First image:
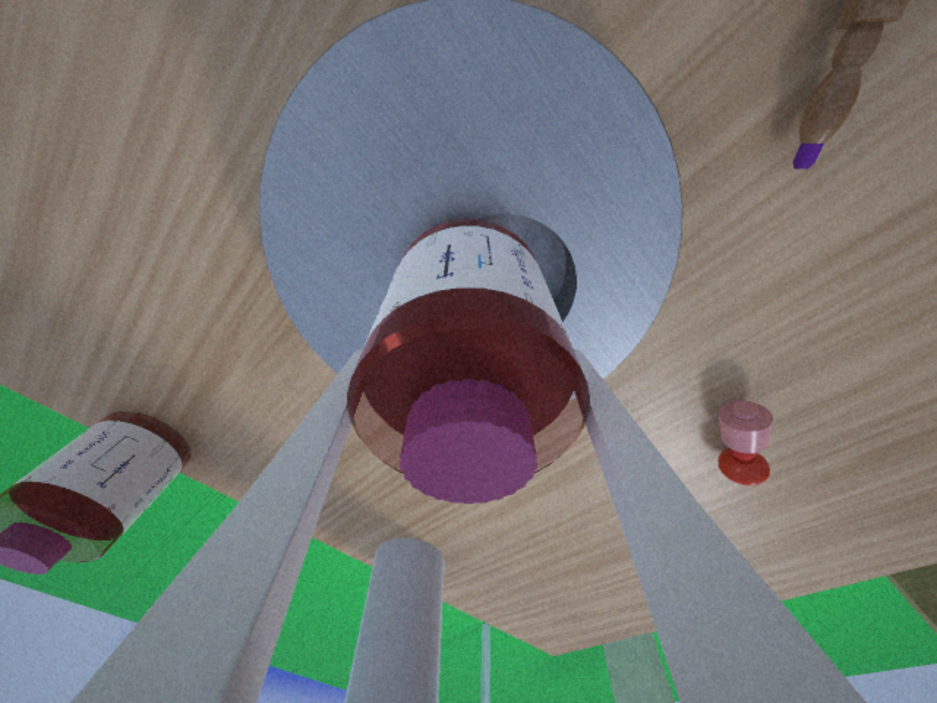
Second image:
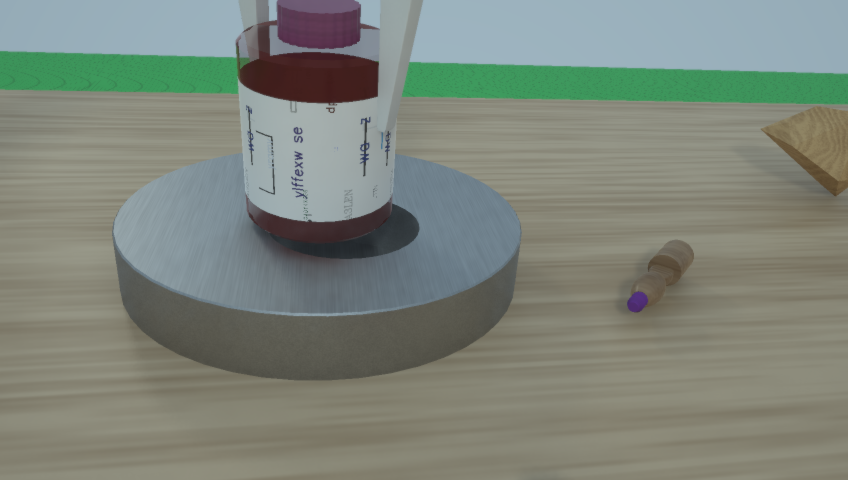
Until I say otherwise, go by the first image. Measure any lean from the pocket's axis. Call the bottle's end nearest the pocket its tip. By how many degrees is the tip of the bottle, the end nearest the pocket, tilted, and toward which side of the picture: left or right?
3° to the left

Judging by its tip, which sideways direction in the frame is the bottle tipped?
Left

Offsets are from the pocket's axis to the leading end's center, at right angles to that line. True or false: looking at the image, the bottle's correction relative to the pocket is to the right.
True

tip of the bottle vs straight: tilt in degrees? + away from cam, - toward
-4°
